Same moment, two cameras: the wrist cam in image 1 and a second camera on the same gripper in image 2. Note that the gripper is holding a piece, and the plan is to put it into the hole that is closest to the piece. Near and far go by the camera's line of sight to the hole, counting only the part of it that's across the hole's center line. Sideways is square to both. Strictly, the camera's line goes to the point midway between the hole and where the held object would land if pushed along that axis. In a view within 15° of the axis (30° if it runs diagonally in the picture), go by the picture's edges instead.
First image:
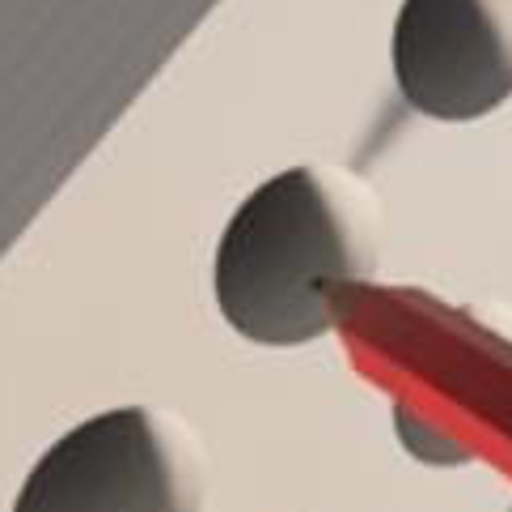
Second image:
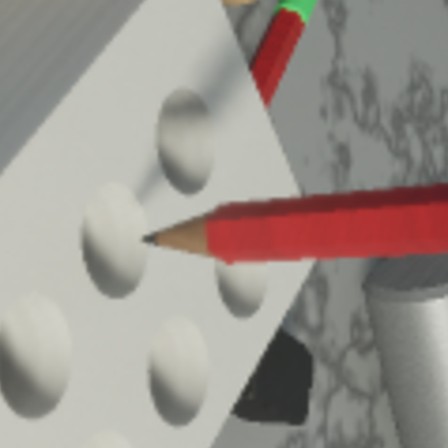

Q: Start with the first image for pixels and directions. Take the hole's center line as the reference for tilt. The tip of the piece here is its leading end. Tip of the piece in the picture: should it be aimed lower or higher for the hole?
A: lower
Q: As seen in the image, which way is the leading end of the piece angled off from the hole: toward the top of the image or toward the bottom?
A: top
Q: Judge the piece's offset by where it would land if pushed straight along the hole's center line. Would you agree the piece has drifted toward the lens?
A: Yes
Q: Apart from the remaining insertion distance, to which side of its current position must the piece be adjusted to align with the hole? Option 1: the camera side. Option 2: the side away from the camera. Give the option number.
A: 2
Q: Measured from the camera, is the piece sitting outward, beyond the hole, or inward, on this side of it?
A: Inward
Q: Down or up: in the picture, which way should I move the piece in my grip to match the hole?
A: up
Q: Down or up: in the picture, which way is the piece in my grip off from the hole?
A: down
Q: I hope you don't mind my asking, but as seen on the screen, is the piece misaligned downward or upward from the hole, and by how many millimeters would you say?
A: Downward, 1.4 mm
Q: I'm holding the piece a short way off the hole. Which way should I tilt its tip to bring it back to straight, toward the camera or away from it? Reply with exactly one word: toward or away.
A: toward
